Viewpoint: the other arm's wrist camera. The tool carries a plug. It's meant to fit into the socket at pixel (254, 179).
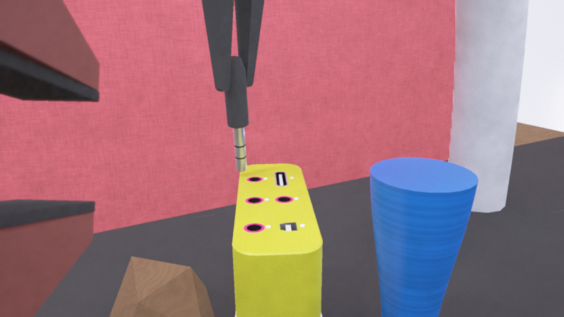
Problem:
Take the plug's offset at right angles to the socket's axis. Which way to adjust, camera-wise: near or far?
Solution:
Near.
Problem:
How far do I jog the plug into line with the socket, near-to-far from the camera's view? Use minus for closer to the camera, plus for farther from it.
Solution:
-6.4 mm
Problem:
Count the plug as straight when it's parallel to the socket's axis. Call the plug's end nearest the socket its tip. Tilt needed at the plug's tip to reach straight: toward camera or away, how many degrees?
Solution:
Toward, 13°
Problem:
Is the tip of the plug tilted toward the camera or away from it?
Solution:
away
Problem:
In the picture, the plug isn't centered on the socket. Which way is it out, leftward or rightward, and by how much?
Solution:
Leftward, 7.3 mm
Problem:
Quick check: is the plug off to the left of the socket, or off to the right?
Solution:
It's off to the left.
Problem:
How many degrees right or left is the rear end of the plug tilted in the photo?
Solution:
2° left.
